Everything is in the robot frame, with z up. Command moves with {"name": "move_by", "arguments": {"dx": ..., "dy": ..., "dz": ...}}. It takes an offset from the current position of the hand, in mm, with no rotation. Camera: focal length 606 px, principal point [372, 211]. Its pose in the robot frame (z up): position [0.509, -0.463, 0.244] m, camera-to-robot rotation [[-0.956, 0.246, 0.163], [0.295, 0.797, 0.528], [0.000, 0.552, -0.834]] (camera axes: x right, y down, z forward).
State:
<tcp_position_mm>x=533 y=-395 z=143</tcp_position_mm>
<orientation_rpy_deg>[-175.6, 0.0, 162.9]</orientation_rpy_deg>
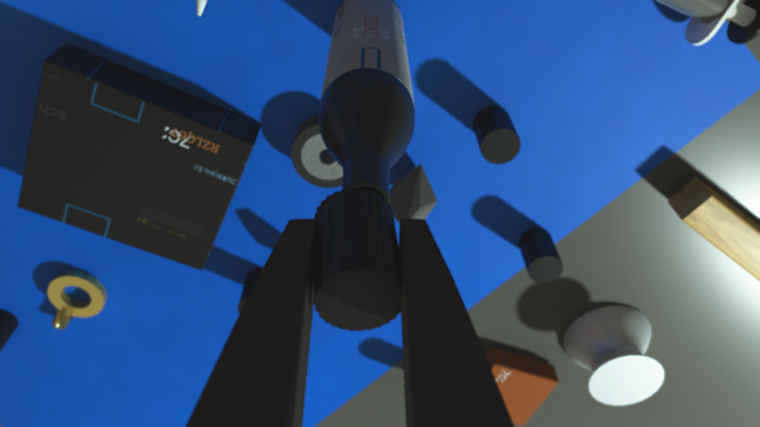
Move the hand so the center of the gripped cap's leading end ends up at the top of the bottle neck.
{"name": "move_by", "arguments": {"dx": -2, "dy": 1, "dz": -7}}
